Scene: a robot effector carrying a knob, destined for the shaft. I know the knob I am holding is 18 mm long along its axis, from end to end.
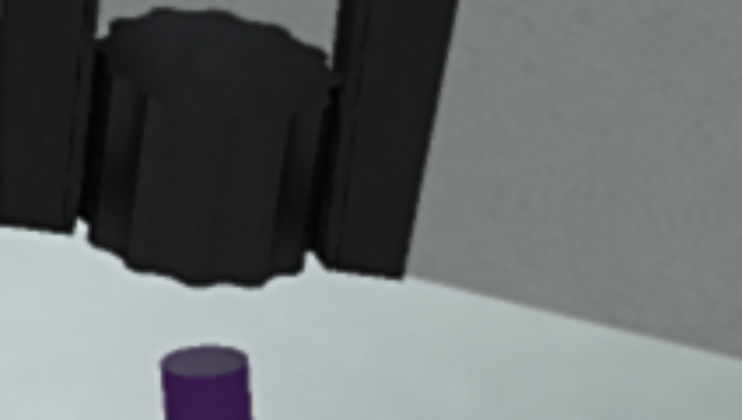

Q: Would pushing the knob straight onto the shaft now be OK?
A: Not yet. Swing the knob's top 11° to the left and 10° further from the camera, pivoting on its leading end. Move the knob 0.87 cm nearer to the camera. Then push it straight on.
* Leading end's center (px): [196, 230]
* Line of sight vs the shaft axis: 70°
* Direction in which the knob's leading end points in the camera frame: [-0.22, 0.79, 0.57]
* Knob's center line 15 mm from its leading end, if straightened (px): [184, 75]
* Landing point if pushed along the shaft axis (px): [203, 328]
